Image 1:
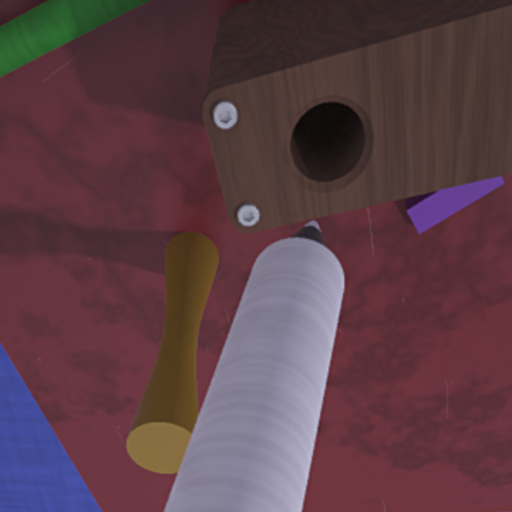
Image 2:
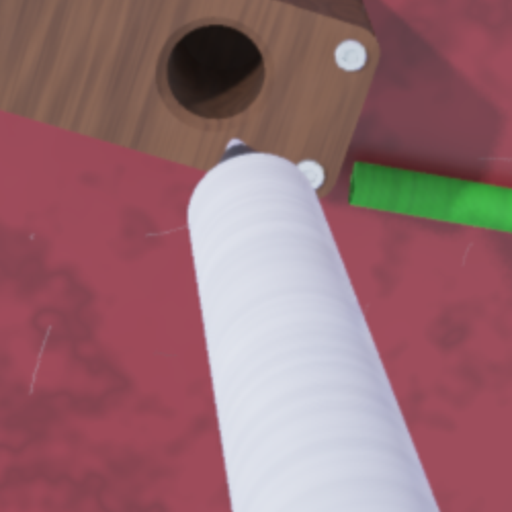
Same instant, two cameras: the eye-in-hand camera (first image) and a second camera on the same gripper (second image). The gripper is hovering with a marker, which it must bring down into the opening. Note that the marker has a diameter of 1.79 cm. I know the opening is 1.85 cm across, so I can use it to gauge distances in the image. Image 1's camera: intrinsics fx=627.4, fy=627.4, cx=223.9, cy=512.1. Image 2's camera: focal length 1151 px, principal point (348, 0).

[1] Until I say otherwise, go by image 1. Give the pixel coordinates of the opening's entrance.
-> (327, 146)

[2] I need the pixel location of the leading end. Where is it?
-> (313, 224)

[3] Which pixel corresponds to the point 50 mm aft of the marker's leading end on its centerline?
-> (272, 371)

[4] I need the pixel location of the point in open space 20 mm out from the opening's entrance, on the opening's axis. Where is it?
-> (332, 184)

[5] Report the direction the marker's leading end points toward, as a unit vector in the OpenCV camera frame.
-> [0.22, -0.76, 0.61]

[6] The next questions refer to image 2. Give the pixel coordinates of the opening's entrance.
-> (215, 75)

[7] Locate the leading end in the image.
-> (235, 144)

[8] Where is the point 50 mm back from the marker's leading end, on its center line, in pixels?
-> (282, 321)

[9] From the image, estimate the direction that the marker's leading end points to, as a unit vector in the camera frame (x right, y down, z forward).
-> [-0.20, -0.30, 0.93]

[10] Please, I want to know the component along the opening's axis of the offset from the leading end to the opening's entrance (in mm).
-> 35.7 mm

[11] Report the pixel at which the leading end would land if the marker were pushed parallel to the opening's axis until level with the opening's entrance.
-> (241, 82)

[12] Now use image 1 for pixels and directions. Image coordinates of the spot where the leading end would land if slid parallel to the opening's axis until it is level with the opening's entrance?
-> (307, 152)

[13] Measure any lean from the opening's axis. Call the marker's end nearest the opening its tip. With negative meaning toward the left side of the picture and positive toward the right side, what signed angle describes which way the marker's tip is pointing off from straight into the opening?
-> +10°

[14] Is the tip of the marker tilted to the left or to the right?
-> The tip is tilted to the right.

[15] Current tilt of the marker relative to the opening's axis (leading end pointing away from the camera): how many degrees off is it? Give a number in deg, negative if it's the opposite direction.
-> +2

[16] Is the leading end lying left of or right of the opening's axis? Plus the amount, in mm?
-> left, 5.0 mm

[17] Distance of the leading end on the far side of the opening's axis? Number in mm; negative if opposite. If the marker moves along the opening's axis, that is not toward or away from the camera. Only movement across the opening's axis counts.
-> +0.4

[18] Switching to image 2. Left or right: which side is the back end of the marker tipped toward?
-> Right

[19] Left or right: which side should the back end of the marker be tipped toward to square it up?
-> Left
